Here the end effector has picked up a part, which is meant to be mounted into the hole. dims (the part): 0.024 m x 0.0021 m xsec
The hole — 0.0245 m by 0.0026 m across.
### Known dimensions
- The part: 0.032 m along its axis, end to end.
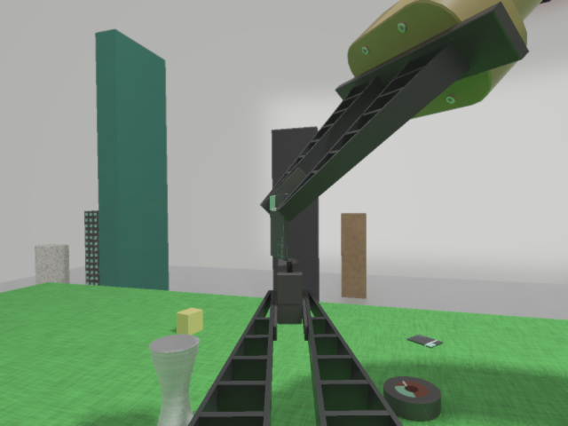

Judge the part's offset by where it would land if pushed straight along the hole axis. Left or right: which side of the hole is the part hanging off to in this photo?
left

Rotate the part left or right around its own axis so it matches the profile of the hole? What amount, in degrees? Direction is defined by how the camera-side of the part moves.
Left, 19°

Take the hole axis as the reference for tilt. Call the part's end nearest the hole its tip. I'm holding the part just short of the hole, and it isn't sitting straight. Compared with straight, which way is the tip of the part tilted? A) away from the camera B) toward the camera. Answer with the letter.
B

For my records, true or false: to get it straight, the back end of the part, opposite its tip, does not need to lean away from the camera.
True

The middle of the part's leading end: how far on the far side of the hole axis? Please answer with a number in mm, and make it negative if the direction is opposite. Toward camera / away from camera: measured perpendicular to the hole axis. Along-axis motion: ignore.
0.4

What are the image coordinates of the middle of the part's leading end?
(278, 258)

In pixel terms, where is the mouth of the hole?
(289, 265)

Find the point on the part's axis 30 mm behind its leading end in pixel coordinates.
(278, 199)

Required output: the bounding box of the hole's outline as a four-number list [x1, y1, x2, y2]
[286, 260, 292, 272]

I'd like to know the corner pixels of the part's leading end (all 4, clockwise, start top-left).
(270, 255), (274, 255), (288, 260), (284, 261)

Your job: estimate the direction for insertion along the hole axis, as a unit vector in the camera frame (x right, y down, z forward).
[0.00, 0.99, 0.10]

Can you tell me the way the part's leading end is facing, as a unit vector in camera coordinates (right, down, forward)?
[0.01, 1.00, 0.00]

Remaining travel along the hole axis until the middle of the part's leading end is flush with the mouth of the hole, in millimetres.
4.0 mm

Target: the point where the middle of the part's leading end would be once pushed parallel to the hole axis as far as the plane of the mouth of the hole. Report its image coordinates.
(278, 265)

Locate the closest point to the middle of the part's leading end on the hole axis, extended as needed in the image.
(289, 258)
